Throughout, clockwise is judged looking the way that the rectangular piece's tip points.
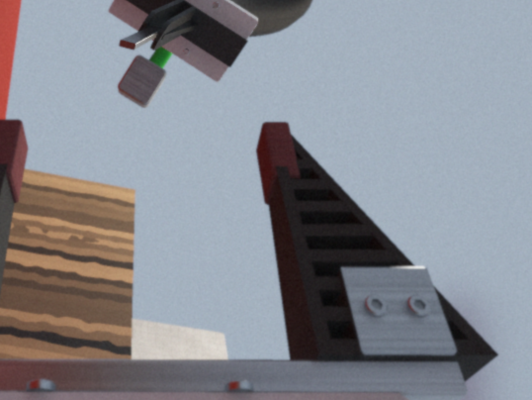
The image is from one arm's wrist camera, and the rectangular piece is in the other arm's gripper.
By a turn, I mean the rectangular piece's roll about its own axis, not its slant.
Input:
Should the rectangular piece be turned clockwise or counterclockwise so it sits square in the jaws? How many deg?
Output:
Counterclockwise, 18°
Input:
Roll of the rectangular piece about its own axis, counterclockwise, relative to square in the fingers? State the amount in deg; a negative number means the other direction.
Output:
-18
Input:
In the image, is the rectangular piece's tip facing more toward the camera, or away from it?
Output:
Toward
